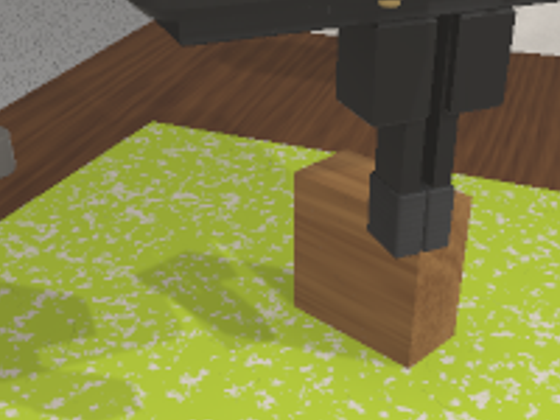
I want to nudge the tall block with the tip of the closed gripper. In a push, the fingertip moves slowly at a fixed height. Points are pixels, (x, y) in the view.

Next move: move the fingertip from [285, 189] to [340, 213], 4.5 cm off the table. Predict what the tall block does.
It slides along with almost no turn.
